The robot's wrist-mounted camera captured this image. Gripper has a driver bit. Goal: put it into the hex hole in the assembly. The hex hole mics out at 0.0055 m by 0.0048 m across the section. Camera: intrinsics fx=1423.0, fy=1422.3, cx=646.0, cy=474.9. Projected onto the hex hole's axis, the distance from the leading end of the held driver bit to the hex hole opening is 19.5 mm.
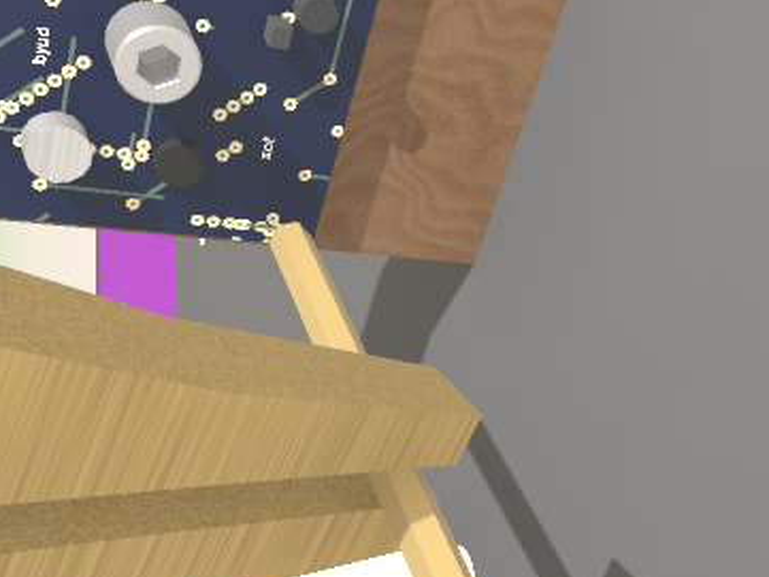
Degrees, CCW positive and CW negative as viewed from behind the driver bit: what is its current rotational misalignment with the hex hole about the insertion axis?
-10°

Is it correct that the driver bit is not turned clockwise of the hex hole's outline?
No

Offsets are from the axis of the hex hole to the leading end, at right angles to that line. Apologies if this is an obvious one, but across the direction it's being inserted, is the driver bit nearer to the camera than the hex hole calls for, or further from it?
further

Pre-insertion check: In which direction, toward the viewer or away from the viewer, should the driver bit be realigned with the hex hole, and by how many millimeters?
Toward the viewer, 16 mm

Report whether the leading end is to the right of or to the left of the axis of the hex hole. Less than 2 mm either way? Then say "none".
right

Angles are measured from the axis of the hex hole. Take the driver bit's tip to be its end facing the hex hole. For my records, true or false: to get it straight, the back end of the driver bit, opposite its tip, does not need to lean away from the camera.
False

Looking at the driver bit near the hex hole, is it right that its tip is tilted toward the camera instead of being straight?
No

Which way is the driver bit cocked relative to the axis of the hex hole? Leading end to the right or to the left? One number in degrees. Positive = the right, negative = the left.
0
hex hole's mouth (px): (159, 66)
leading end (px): (289, 238)
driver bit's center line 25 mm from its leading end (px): (339, 347)
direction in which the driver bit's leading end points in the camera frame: [-0.39, -0.59, 0.70]
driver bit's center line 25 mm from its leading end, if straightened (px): (347, 363)
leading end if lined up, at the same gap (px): (193, 149)
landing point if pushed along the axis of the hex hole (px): (251, 155)
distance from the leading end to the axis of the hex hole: 1.7 cm
